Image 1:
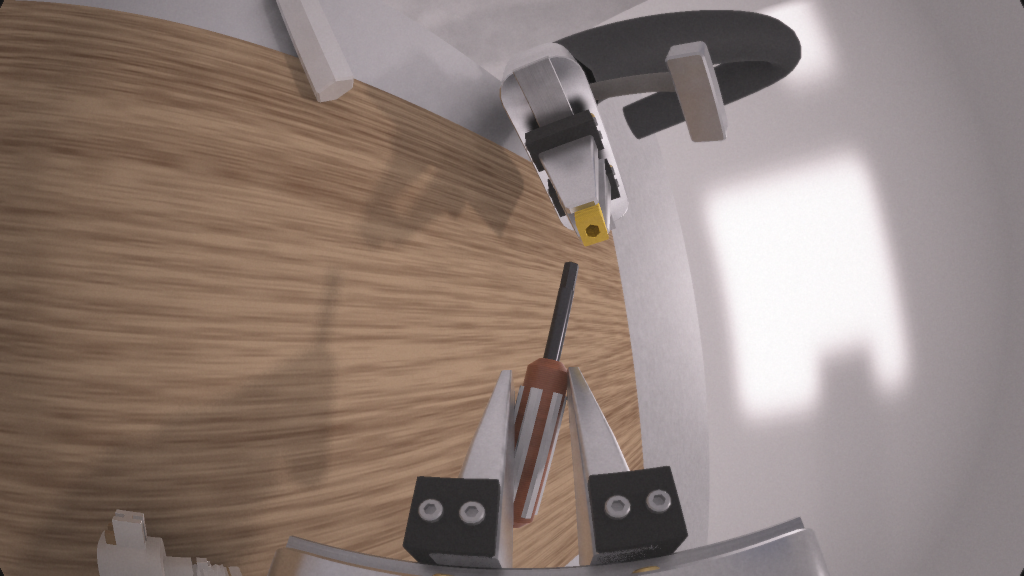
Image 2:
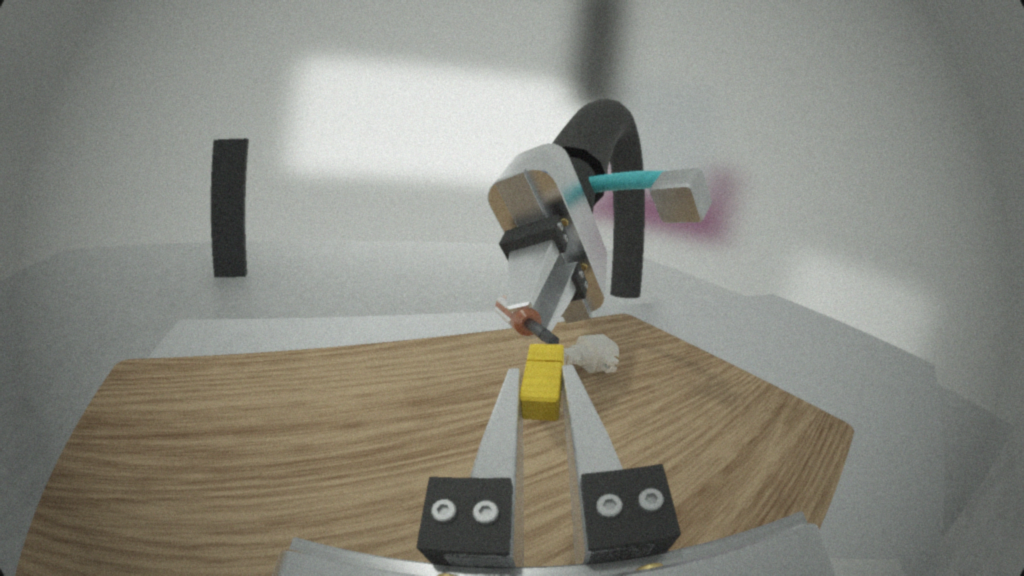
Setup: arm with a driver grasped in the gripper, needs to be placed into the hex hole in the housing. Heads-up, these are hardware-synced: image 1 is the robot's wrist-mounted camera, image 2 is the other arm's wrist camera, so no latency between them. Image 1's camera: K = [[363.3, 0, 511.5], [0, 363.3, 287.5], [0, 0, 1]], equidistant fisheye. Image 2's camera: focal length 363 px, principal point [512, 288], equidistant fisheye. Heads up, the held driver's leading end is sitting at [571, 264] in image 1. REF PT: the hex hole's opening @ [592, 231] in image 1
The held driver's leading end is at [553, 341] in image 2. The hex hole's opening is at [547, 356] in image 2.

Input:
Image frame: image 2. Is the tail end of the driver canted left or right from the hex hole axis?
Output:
Left
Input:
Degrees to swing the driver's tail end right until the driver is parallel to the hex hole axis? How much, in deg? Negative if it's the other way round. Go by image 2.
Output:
21
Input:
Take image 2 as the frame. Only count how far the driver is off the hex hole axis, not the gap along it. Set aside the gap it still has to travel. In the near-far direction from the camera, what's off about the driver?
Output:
It's too far from the camera.
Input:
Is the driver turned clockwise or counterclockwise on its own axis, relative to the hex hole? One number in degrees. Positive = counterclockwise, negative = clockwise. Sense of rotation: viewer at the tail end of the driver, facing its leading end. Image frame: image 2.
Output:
-14
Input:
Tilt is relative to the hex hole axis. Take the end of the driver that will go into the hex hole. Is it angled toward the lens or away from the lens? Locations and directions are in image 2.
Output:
Toward the lens
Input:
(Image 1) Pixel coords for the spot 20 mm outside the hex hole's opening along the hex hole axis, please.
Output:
[598, 259]
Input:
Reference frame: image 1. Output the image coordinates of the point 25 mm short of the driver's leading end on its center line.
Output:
[557, 333]
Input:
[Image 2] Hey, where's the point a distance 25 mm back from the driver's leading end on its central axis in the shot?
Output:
[535, 327]
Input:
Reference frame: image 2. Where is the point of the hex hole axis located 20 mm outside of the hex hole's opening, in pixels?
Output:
[552, 320]
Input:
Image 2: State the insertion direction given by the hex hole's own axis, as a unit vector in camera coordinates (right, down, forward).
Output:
[-0.17, 0.52, -0.84]
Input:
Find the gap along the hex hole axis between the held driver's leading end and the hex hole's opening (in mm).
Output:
18.9
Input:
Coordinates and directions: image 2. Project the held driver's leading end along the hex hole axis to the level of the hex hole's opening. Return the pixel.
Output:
[549, 375]
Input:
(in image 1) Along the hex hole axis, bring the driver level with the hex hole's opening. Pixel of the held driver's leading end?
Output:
[569, 237]
